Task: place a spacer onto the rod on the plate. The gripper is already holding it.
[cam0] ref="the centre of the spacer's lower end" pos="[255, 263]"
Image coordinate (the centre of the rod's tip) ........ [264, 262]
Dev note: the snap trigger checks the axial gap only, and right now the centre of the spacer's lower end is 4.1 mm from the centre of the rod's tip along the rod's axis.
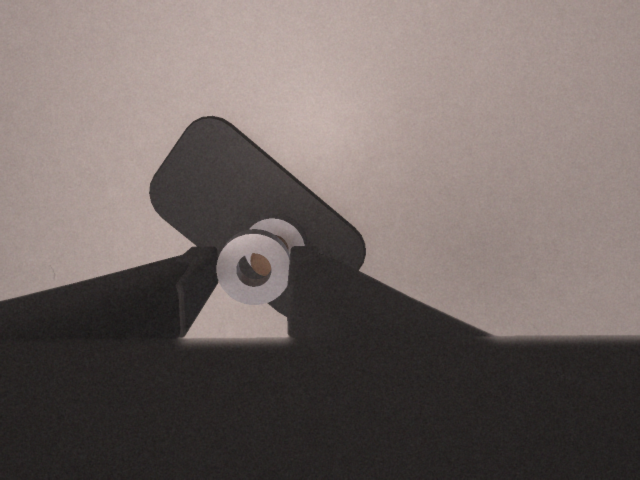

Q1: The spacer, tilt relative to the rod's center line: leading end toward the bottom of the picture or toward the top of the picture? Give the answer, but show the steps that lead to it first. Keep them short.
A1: Leading end at [255, 263]
10 mm back along its center line: [253, 272]
If it were straight, that would be at [246, 275]
The difference has a component of 2.3 px toward the top of the picture
At about 3.23 px/mm, that's 2.3 / 3.23 = 0.7 mm
Its tail end leans asin(0.7 / 10) = 4° that way, so its leading end points toward the bottom of the picture
Final answer: down
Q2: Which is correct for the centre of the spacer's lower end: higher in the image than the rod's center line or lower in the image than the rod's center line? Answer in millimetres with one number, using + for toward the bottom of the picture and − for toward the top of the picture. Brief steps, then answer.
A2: Leading end at [255, 263], rod at [264, 262]
Gap along the axis ≈ 4.1 mm
Pushed straight on, it lands at [258, 258]
Its miss has a component of 3.6 px toward the top of the picture
Scale that way ≈ 2.95 px/mm
Offset = 3.6 / 2.95 = 1.2 mm
Final answer: -1.2
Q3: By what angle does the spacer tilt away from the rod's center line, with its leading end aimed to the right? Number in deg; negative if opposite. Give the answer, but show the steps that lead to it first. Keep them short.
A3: Leading end at [255, 263]
10 mm back along its center line: [253, 272]
If it were straight, that would be at [246, 275]
The difference has a component of 6.3 px to the right
At about 3.37 px/mm, that's 6.3 / 3.37 = 1.9 mm
Its tail end leans asin(1.9 / 10) = 11° that way, so its leading end points to the left
Final answer: -11
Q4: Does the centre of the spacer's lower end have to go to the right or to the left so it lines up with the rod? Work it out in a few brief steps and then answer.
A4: Leading end at [255, 263], rod at [264, 262]
Gap along the axis ≈ 4.1 mm
Pushed straight on, it lands at [258, 258]
Its miss has a component of 5.6 px to the left
Scale that way ≈ 3.06 px/mm
Offset = 5.6 / 3.06 = 1.8 mm
Final answer: right
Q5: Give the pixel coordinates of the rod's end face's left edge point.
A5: [252, 262]
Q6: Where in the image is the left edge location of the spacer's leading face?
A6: [220, 263]
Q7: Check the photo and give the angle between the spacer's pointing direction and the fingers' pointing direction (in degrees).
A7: 3
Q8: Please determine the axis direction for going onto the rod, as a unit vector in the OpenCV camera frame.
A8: [0.14, -0.29, 0.95]
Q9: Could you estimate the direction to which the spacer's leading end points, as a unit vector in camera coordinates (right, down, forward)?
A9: [-0.05, -0.22, 0.97]
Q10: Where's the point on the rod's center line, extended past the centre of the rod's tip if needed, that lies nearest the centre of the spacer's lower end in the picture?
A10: [261, 267]
